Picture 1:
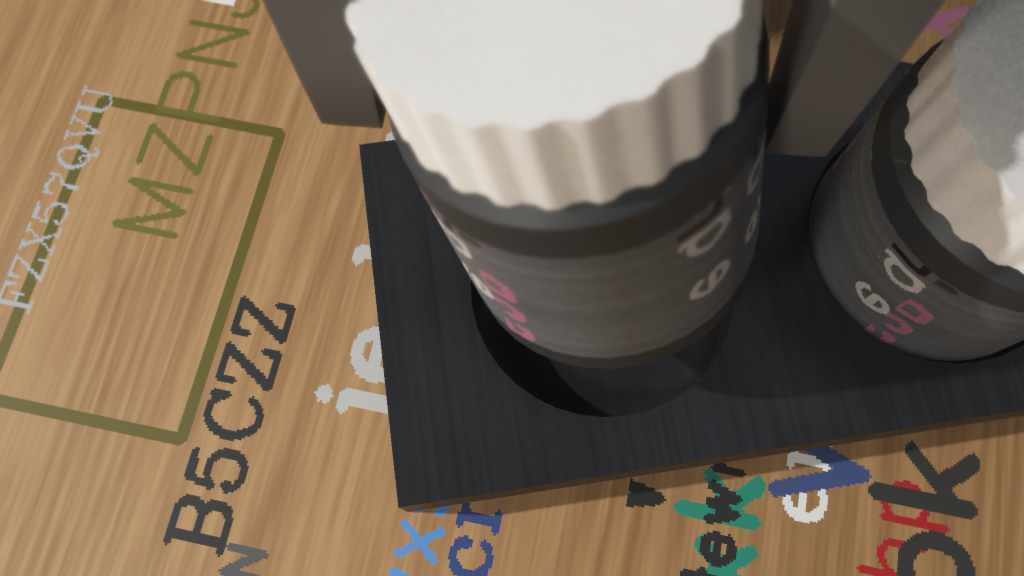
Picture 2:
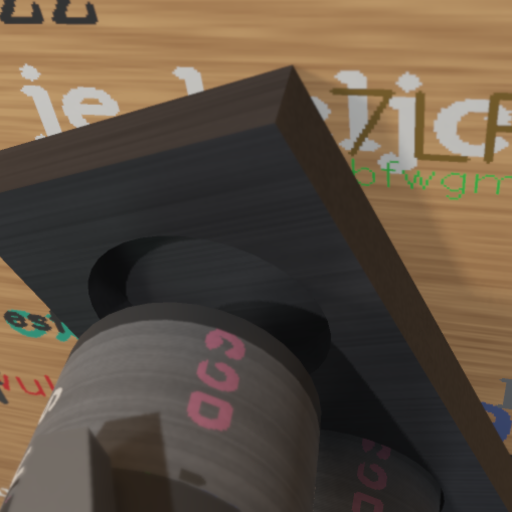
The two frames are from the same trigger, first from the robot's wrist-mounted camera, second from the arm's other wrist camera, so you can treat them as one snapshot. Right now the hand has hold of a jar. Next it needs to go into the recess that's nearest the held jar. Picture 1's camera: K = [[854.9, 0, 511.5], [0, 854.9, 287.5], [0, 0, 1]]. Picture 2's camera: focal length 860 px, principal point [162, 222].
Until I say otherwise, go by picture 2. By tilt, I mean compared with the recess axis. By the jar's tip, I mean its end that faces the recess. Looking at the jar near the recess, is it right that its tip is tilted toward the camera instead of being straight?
No

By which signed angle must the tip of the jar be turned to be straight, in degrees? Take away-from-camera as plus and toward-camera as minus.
-15.3°

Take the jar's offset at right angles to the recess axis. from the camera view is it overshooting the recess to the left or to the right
to the right

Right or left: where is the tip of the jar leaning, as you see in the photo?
left

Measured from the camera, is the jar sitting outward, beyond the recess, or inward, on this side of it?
Inward

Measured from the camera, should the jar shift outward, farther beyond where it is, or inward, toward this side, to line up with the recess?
Outward

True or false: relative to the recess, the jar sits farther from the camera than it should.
False
